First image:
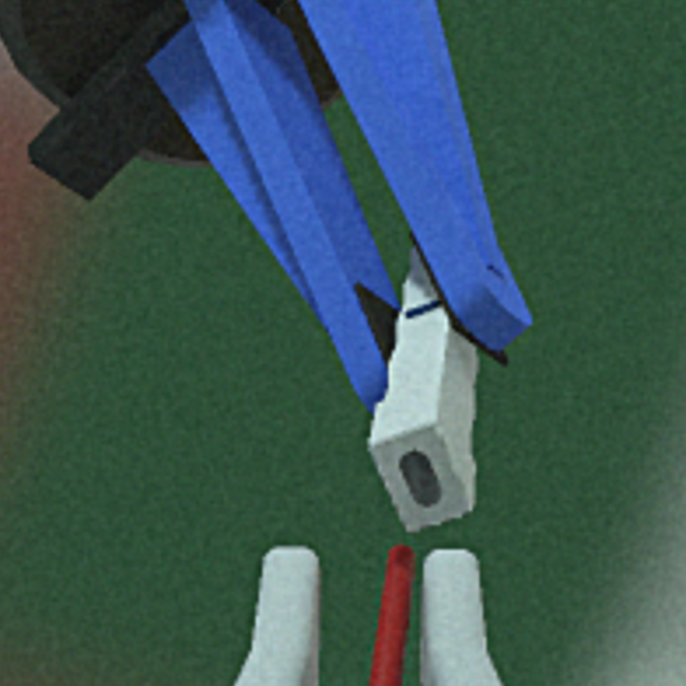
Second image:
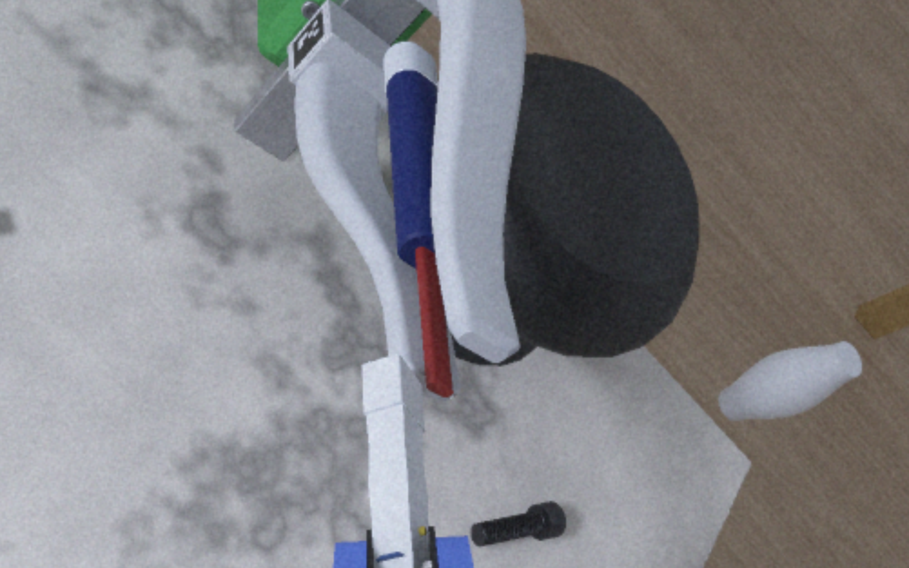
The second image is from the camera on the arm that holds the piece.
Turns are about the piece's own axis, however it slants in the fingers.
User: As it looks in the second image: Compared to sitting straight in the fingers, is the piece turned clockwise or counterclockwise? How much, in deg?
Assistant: 22° counterclockwise
